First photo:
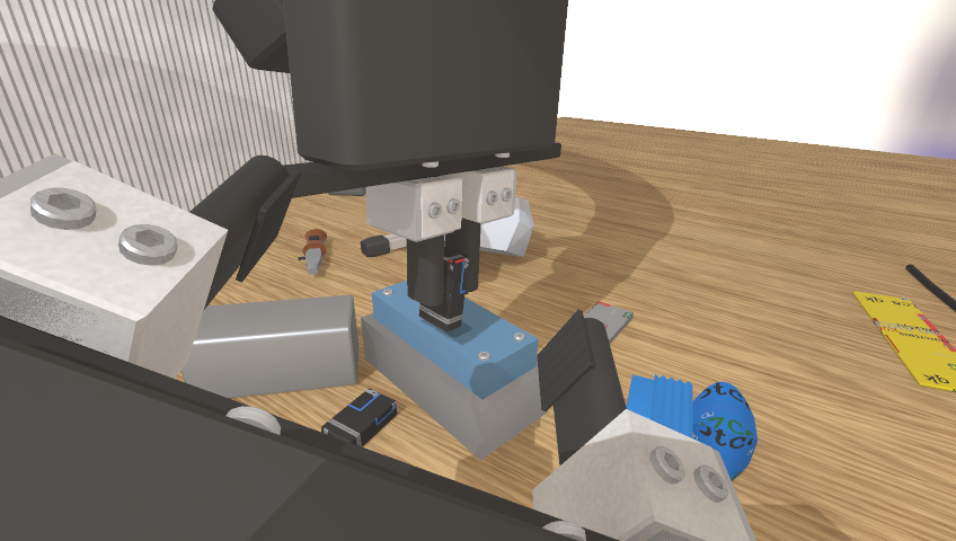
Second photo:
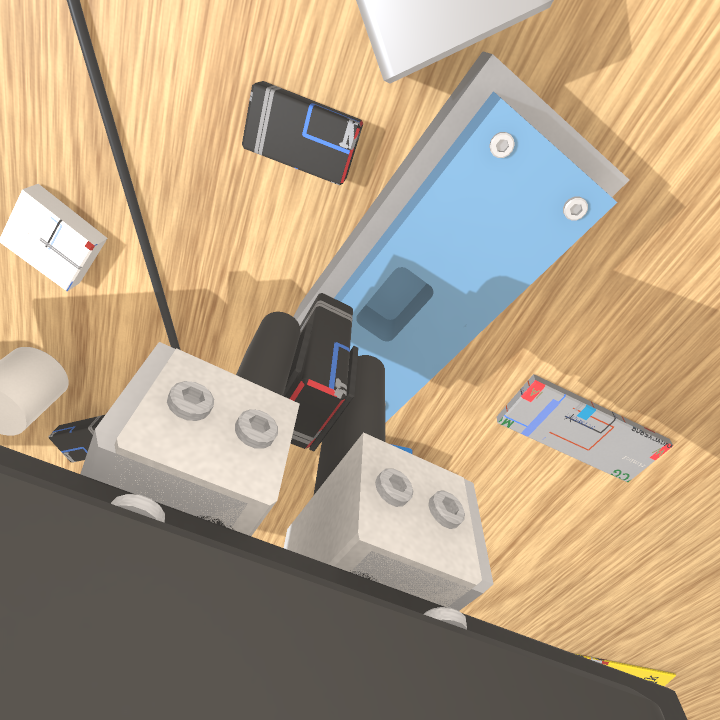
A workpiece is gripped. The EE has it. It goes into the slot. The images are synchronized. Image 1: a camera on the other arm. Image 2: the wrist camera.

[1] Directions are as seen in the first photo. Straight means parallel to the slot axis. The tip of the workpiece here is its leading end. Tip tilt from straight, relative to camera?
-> 4° toward the camera.

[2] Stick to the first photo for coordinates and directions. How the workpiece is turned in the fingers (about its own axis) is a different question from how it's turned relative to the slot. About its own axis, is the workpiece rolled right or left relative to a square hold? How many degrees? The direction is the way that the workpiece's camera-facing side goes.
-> 0°

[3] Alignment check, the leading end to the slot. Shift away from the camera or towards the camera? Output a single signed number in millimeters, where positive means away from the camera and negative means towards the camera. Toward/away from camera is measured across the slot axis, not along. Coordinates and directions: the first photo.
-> 14.7

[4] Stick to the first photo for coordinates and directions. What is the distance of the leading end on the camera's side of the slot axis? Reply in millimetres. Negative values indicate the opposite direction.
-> 14.7

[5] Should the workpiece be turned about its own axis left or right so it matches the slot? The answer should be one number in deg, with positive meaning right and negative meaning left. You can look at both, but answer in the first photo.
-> -6

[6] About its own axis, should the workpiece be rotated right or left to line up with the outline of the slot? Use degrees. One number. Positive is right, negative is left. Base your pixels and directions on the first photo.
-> -6

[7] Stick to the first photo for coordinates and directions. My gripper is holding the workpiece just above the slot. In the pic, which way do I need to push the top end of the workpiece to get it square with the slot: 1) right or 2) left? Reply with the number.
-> 2

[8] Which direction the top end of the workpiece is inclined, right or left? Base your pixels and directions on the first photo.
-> It is inclined to the right.
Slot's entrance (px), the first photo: x=449, y=324
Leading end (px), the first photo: x=439, y=322
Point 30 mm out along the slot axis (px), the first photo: x=448, y=259
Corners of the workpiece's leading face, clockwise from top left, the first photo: x=420, y=317, x=433, y=312, x=459, y=327, x=446, y=332
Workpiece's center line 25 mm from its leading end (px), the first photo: x=445, y=261
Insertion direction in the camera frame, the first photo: [-0.01, 0.90, 0.44]
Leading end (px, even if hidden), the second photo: x=320, y=325
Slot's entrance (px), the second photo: x=393, y=306
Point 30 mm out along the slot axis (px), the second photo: x=381, y=382
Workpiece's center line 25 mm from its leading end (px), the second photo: x=307, y=404
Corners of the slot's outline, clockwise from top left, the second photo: x=399, y=263, x=437, y=291, x=388, y=344, x=352, y=320
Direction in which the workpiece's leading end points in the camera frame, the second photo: [0.03, -0.62, 0.78]
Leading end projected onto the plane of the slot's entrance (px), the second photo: x=329, y=303
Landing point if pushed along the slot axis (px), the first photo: x=440, y=344
